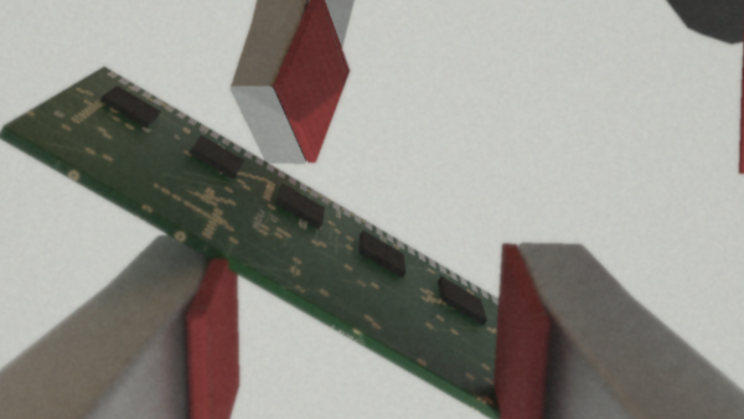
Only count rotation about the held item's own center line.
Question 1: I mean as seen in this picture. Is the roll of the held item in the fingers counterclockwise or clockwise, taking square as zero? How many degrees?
clockwise, 30.7°
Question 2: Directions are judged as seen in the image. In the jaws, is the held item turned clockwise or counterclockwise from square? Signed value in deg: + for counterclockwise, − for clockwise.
-30.7
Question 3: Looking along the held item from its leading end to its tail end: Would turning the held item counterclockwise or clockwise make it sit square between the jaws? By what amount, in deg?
clockwise, 30.7°
